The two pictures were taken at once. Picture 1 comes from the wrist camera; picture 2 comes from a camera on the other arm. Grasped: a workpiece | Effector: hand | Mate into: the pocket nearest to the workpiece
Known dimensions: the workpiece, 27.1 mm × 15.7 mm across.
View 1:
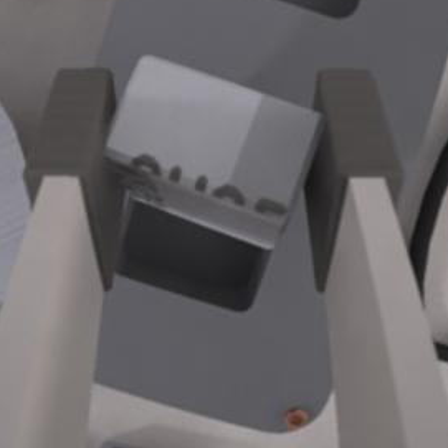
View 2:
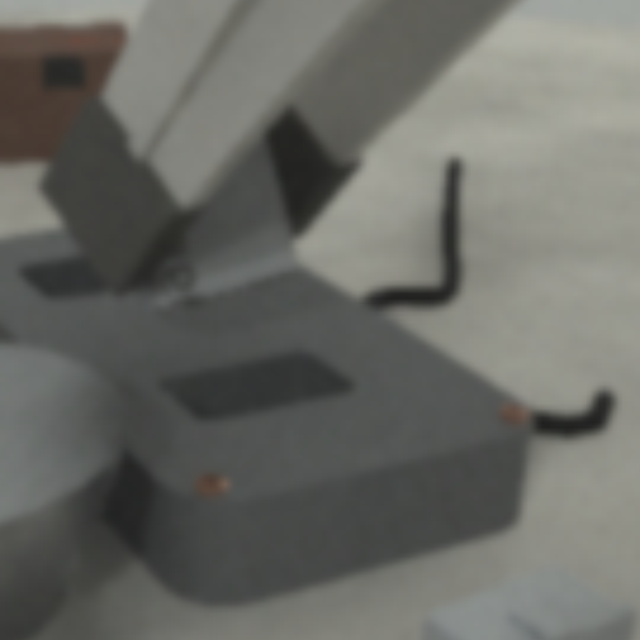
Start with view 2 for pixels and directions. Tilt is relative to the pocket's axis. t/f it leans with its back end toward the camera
false

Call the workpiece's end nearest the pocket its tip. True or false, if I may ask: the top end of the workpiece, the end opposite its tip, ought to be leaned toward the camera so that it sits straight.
True

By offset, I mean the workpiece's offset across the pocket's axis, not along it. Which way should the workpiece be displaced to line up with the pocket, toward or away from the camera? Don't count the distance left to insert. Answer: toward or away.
toward

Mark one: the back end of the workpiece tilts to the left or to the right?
left

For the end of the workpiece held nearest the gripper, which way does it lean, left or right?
left

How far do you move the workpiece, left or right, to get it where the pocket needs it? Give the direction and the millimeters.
7.3 mm right
